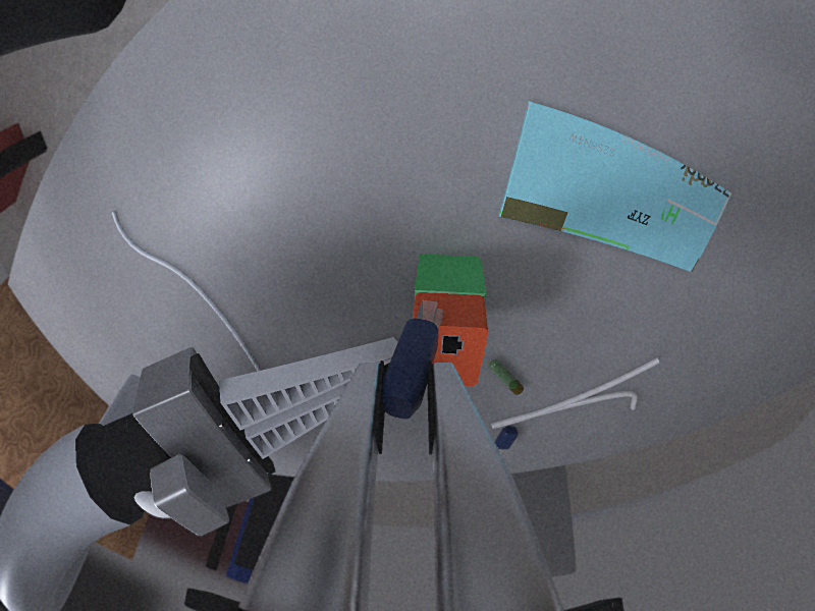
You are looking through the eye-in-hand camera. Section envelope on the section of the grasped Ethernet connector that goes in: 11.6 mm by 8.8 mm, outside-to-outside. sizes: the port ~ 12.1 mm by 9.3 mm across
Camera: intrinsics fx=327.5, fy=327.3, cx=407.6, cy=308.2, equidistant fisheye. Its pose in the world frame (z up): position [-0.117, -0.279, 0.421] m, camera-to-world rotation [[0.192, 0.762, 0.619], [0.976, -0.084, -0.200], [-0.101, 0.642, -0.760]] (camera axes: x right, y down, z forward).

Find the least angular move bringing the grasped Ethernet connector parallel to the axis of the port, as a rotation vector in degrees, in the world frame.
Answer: [-9, 1, 0]

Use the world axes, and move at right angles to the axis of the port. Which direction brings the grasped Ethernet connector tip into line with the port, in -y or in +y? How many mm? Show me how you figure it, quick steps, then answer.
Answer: Move right ≈ 9.7 mm, along [0.15, 0.99, 0.00]
Move away from the camera ≈ 26.3 mm, along [0.99, -0.15, 0.00]
y: 9.7 × 0.99 + 26.3 × -0.15 = 5.7 mm
So: 5.7 mm +y

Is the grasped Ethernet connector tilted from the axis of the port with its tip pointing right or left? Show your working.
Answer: Tip at [430, 311]
30 mm back along its center line: [412, 363]
If it were straight, that would be at [425, 364]
The difference has a component of 13.6 px left
At about 2.75 px/mm, that's 13.6 / 2.75 = 4.9 mm
Its tail end leans asin(4.9 / 30) = 9° that way, so its tip points right
So: right

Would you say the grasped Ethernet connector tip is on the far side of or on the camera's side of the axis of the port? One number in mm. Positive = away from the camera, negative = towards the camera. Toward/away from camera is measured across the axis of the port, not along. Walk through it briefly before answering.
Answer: Tip at [430, 311], port at [450, 345]
Gap along the axis ≈ 5.6 mm
Pushed straight in, it lands at [430, 303]
Its miss has a component of 41.2 px towards the camera
Scale that way ≈ 1.57 px/mm
Offset = 41.2 / 1.57 = 26.2 mm
So: -26.2

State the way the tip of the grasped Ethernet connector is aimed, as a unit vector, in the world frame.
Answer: [0.02, 0.16, -0.99]

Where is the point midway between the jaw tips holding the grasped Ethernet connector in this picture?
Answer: [406, 374]

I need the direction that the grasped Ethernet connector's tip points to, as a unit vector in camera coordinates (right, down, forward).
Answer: [0.26, -0.64, 0.73]

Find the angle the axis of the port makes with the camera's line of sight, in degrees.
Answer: 46
